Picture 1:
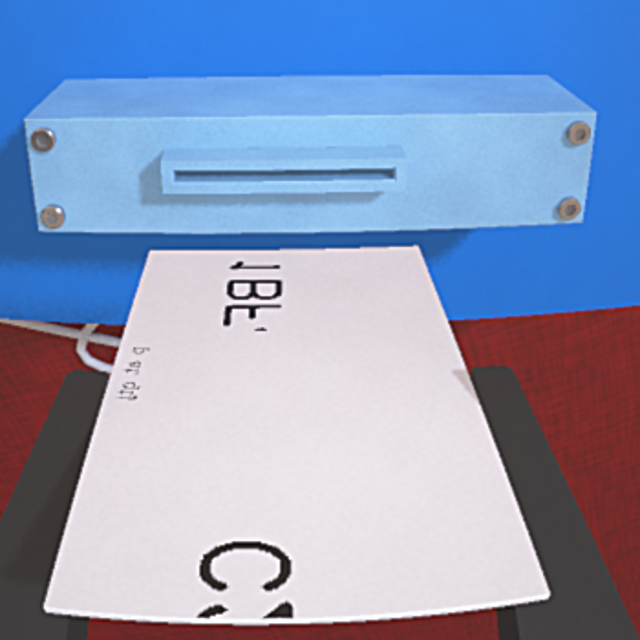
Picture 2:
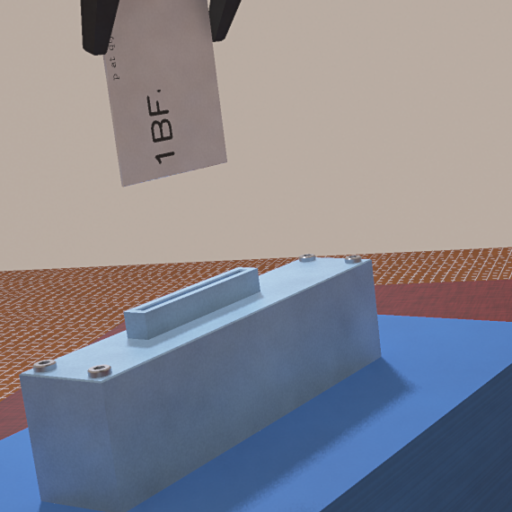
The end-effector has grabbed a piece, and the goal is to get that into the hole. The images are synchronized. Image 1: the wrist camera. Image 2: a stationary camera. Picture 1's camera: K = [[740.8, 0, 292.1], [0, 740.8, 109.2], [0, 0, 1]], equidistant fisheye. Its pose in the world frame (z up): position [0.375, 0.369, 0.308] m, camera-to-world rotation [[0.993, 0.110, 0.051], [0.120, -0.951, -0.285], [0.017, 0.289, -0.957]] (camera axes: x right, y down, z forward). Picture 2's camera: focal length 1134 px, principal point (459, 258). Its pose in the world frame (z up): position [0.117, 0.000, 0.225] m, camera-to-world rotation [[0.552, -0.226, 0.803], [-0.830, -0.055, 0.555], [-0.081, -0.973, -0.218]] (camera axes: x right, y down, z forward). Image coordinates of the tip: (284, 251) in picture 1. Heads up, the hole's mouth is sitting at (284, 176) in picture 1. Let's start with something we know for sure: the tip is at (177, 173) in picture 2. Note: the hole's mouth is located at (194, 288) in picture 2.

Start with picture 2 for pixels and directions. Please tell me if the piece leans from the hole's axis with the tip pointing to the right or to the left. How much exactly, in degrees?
0°

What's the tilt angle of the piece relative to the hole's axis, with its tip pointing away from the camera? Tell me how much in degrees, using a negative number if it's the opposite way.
-1

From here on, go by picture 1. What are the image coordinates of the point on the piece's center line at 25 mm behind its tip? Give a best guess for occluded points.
(286, 318)

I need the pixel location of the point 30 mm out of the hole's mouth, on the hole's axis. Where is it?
(285, 229)

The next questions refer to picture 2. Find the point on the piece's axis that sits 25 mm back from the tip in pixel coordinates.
(168, 101)

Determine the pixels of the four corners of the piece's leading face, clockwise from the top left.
(124, 186), (223, 162), (225, 162), (126, 186)

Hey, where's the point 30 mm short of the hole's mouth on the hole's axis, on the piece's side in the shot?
(183, 205)

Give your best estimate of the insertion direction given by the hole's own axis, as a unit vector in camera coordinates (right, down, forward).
[0.08, 0.97, 0.22]

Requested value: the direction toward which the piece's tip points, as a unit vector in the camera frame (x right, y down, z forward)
[0.08, 0.97, 0.21]

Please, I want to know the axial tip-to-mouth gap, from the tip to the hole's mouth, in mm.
41.0

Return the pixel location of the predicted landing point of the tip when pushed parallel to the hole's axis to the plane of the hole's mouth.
(193, 288)

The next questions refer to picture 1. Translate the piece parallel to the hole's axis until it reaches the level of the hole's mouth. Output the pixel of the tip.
(283, 175)
